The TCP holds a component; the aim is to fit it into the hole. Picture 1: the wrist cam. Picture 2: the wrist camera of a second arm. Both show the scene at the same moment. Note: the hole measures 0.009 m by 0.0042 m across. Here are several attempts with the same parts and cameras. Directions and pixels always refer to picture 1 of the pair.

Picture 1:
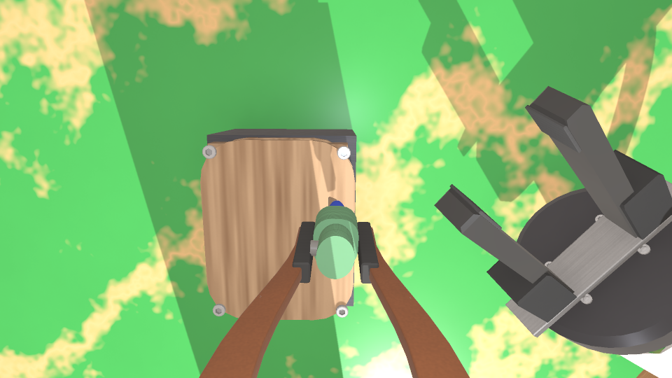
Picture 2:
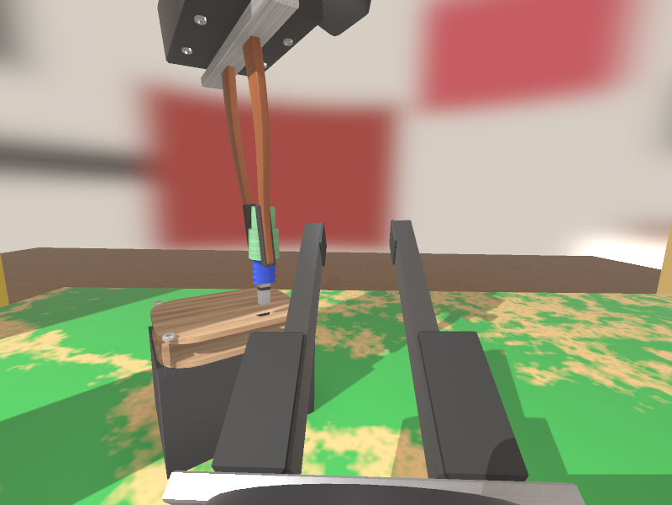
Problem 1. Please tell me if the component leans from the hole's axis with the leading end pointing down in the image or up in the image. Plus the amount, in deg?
0°

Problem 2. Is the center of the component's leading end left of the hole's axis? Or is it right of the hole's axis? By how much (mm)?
2 mm right

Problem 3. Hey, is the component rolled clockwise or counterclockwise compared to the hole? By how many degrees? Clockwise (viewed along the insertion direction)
2° clockwise

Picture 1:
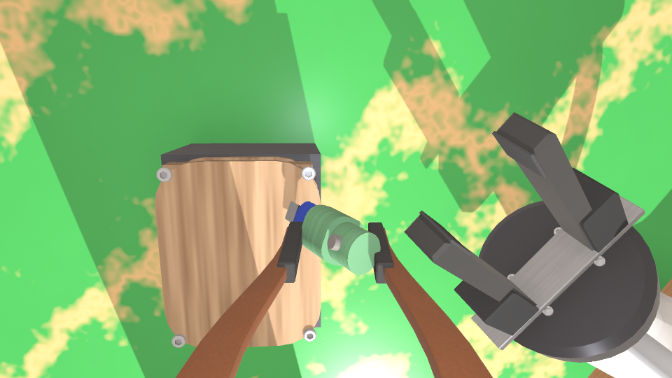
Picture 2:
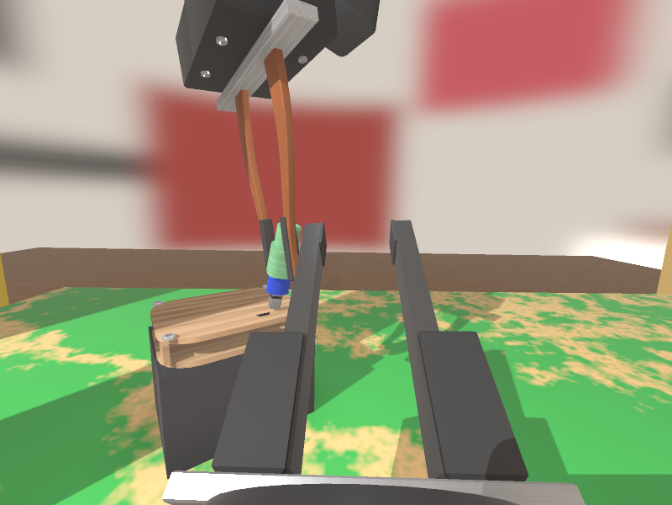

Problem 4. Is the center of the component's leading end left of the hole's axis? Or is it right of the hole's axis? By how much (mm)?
3 mm left

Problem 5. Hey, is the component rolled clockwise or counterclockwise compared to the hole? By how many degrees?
21° clockwise
